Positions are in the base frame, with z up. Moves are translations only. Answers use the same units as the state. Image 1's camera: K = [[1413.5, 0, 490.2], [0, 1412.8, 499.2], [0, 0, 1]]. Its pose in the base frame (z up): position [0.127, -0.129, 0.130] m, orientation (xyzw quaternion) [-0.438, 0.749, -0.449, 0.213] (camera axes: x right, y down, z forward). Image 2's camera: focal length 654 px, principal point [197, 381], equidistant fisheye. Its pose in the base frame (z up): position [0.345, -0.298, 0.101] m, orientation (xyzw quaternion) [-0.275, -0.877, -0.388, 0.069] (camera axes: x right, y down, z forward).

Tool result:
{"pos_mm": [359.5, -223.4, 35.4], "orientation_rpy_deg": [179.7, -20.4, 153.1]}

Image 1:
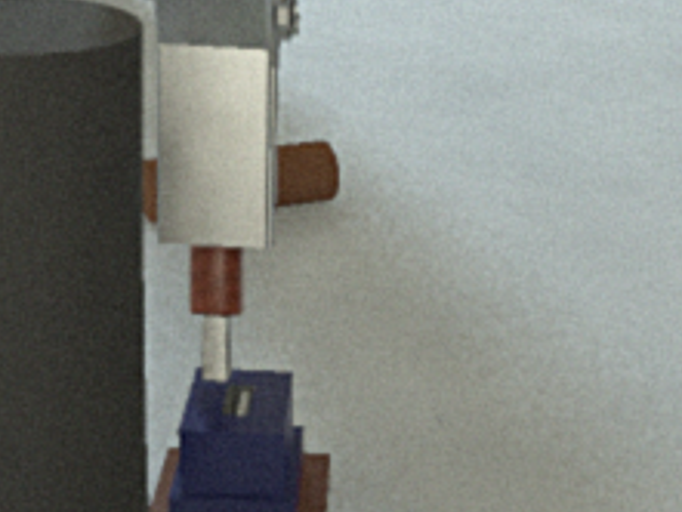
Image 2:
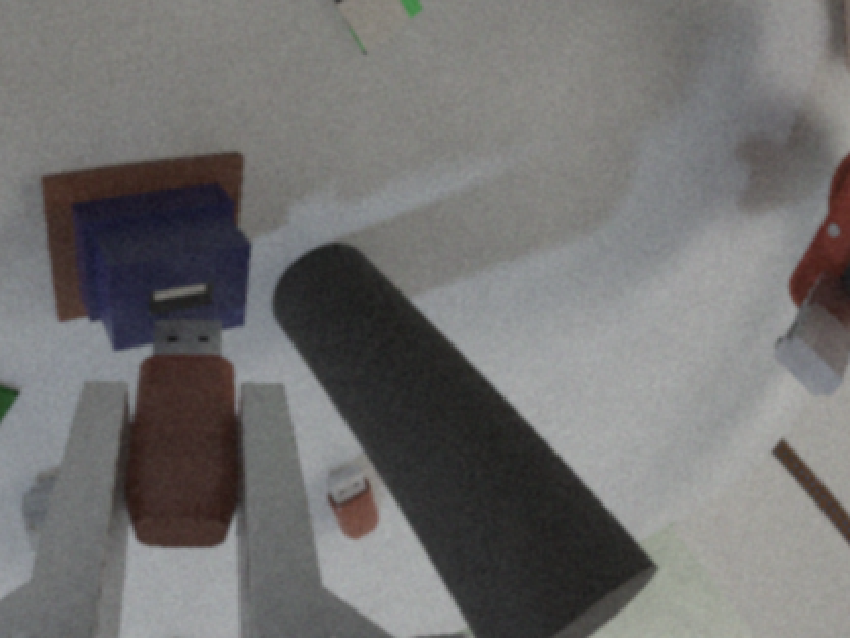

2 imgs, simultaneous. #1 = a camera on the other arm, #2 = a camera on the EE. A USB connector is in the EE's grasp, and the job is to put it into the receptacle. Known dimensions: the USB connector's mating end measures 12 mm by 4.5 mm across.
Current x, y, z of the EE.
[359.5, -223.4, 35.4]
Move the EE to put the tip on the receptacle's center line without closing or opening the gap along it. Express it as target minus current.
[-1.8, -3.4, 0.0]
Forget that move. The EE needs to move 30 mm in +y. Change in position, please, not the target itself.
[0.0, 30.0, 0.0]
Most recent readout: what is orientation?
[179.7, -20.4, 153.1]
